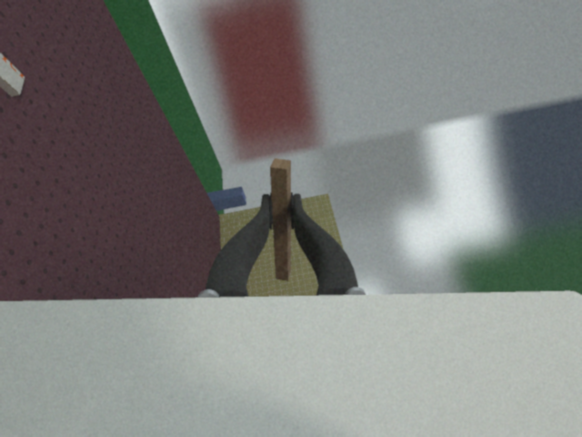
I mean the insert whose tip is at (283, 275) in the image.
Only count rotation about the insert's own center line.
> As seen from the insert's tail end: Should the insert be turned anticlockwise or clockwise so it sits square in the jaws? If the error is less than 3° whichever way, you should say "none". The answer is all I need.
anticlockwise
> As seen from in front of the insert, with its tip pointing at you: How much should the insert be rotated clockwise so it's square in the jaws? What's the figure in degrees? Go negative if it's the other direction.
15
